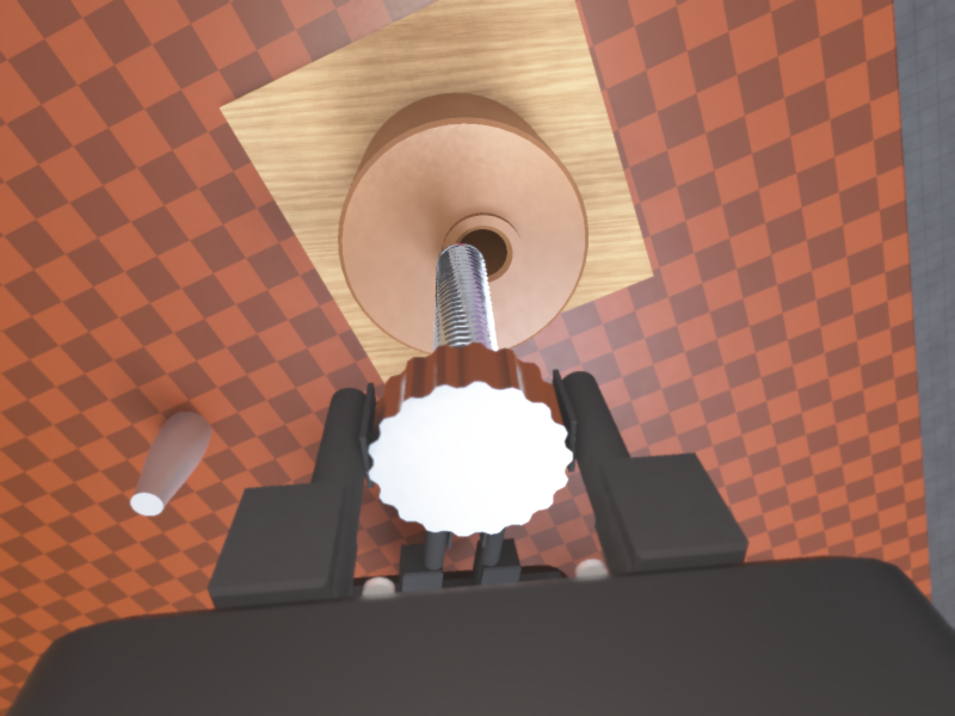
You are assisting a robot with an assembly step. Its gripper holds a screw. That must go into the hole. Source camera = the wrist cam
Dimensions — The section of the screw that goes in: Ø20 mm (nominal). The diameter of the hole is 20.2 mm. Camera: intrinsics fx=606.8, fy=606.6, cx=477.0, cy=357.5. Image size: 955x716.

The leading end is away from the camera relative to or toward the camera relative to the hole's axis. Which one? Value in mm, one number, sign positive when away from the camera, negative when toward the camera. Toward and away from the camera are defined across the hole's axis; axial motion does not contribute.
+1.7
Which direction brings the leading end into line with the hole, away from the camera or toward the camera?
toward
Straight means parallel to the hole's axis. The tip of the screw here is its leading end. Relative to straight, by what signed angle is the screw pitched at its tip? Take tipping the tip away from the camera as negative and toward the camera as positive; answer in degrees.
+2°
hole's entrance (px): [482, 255]
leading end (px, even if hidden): [461, 265]
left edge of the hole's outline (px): [457, 259]
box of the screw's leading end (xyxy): [438, 243, 483, 285]
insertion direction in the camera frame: [-0.07, -0.50, 0.86]
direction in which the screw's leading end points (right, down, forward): [-0.04, -0.54, 0.84]
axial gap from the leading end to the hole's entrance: 2.1 mm
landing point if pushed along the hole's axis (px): [460, 263]
